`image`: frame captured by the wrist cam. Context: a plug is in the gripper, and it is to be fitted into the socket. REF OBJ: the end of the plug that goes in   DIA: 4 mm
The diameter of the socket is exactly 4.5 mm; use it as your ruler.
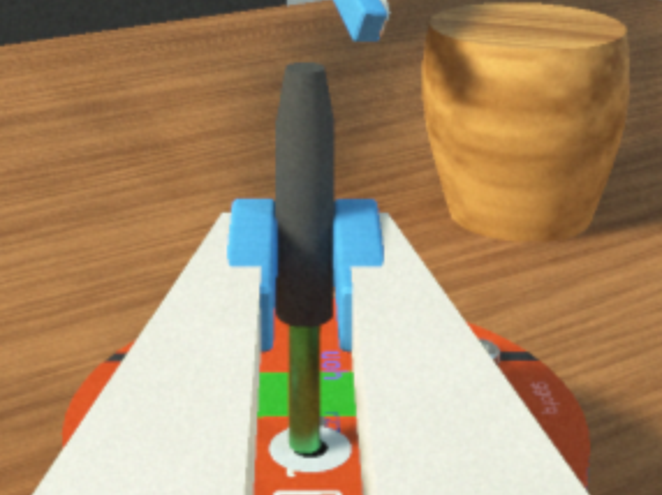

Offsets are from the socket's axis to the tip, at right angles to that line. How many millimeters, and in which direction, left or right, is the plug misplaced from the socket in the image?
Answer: 1 mm, left
